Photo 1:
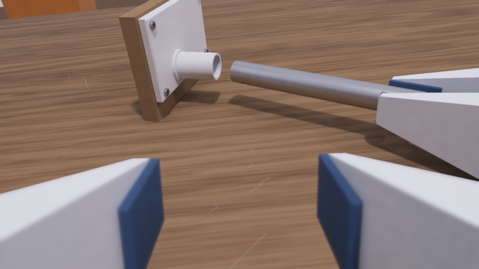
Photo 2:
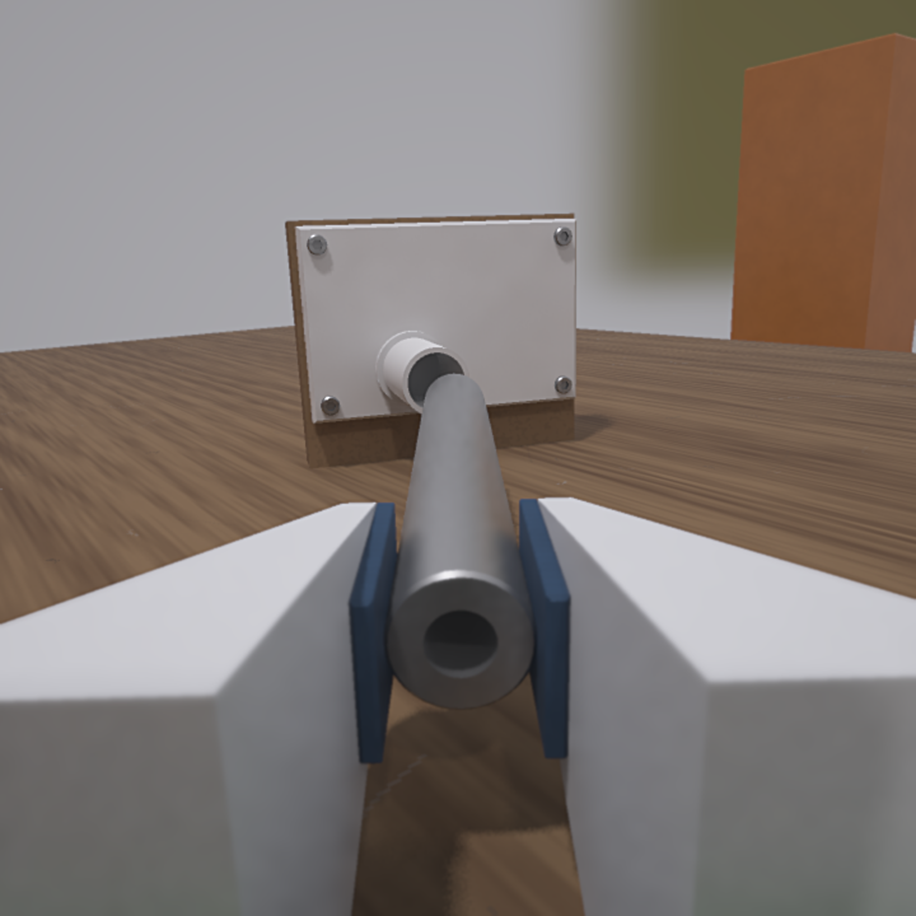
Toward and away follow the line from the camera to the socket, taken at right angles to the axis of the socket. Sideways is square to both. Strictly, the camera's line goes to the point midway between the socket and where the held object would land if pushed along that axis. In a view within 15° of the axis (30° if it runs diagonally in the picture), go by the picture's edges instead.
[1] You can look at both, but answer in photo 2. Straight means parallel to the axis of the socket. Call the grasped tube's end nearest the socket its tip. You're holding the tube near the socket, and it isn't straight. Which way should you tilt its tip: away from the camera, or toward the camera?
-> toward
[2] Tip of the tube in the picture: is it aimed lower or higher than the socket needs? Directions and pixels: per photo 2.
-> higher
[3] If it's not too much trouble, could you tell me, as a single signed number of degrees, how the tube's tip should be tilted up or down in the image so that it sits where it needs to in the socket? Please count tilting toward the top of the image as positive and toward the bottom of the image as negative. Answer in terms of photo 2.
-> -9°
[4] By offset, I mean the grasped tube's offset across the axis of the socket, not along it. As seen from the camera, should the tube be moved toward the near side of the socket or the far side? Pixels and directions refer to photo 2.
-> near
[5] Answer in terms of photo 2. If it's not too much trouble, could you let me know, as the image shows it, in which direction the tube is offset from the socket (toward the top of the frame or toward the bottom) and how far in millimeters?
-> Toward the bottom of the frame, 2 mm
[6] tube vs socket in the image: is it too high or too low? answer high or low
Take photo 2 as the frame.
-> low
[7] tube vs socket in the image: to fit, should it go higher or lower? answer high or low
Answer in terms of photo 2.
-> high
